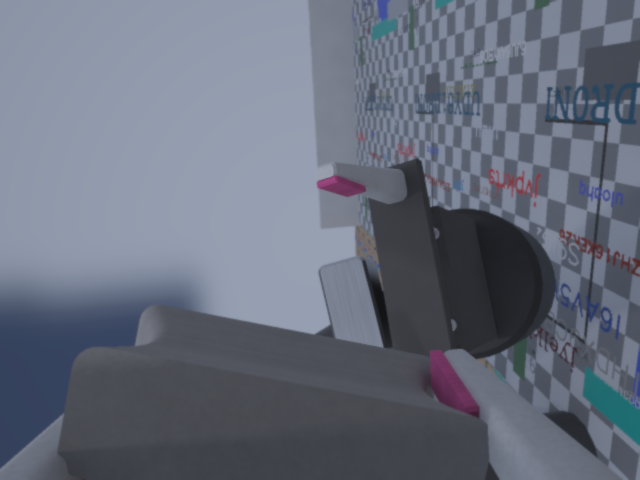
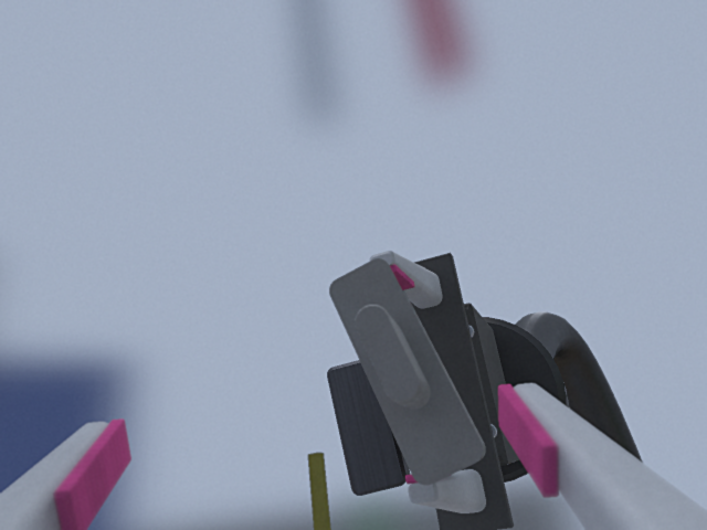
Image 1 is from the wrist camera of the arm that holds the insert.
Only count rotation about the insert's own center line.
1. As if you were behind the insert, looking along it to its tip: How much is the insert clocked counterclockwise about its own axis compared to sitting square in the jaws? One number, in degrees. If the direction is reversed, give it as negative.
-16
